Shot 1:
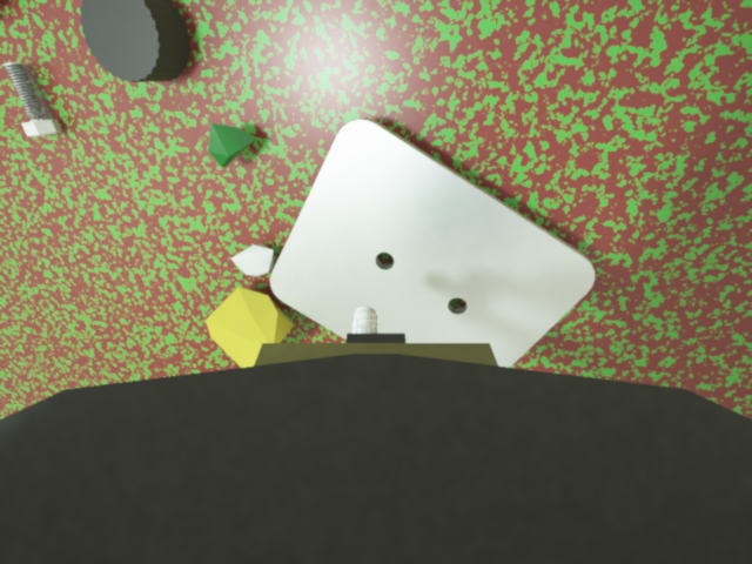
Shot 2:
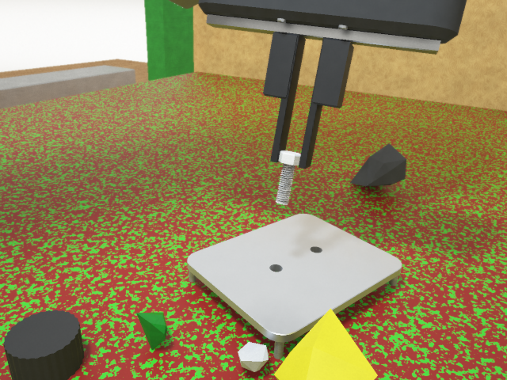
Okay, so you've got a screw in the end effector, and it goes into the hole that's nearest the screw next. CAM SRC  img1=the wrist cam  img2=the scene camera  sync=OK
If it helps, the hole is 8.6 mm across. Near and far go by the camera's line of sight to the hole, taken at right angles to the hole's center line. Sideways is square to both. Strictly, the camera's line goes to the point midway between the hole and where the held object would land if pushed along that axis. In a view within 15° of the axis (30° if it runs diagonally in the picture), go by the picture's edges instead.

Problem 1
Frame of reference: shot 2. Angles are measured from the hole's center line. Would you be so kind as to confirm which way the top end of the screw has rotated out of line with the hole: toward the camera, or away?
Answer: Away
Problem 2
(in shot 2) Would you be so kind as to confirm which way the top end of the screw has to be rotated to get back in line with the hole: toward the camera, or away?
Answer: Toward
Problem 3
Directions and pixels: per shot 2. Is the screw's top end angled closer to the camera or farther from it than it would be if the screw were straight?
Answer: It's angled farther from the camera.
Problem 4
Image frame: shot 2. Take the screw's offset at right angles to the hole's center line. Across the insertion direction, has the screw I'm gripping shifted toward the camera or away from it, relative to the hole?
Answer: It has shifted away from the camera.
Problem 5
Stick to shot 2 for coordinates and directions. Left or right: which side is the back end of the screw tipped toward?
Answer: Right
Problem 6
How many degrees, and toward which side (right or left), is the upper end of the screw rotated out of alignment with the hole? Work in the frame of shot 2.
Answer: 6° to the right
